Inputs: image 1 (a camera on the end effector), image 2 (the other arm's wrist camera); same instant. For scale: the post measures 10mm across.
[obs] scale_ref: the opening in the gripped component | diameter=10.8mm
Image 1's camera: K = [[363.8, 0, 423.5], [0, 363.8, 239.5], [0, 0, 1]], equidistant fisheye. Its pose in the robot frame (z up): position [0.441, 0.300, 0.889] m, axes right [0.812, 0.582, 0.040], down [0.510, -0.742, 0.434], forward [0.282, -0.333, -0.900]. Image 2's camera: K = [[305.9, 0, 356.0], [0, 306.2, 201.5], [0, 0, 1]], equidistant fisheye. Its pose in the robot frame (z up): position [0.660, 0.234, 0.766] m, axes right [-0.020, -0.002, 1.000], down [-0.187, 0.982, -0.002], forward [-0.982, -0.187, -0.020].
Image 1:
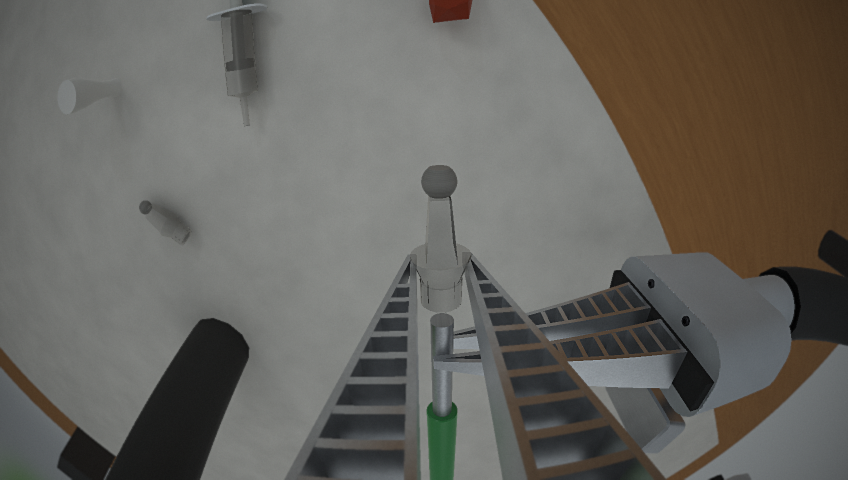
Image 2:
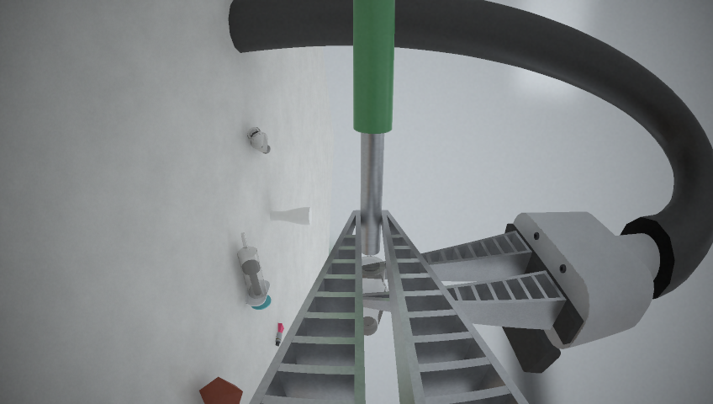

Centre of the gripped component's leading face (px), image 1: [441, 300]
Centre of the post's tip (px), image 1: [442, 320]
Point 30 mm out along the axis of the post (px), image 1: [441, 256]
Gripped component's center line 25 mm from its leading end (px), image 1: [440, 245]
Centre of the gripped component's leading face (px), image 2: [369, 265]
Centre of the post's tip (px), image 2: [370, 249]
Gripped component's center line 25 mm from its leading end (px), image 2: [368, 298]
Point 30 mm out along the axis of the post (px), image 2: [368, 293]
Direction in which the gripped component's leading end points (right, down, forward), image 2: [0.00, -0.89, -0.45]
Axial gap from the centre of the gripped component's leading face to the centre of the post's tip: 10 mm
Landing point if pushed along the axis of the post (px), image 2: [370, 249]
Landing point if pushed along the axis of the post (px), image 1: [441, 320]
